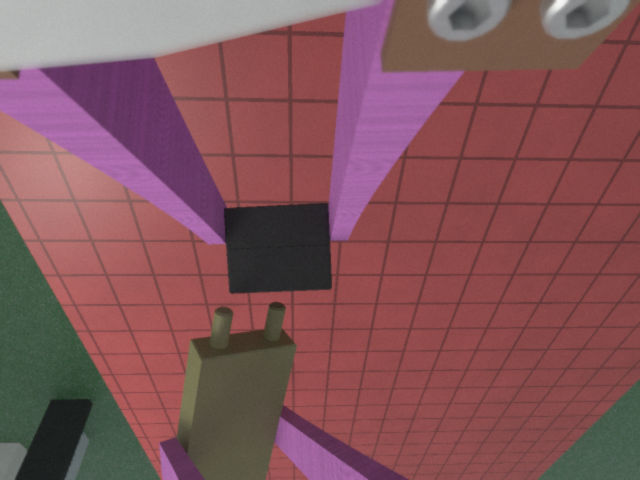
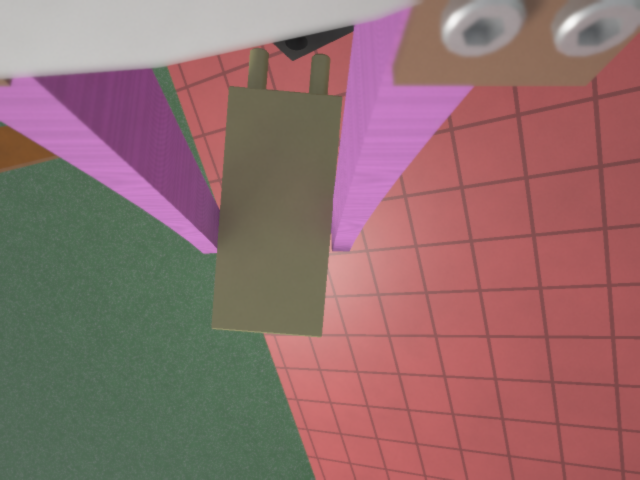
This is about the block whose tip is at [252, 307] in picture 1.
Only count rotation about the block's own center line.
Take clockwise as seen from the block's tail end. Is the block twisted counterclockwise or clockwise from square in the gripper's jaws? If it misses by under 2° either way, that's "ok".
ok

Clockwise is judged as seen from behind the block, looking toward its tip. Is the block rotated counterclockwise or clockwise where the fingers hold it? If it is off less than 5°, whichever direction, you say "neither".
neither
